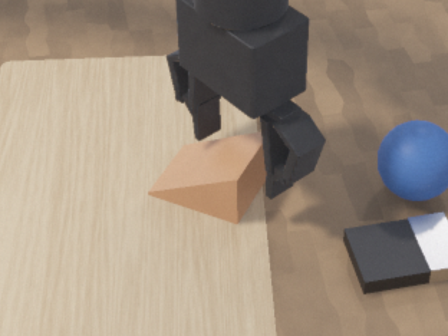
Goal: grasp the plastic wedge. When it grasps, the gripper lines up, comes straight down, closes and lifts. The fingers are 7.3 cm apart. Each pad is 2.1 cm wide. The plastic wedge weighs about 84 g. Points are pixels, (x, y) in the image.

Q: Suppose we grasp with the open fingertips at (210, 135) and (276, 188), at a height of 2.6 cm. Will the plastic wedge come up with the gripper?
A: No.
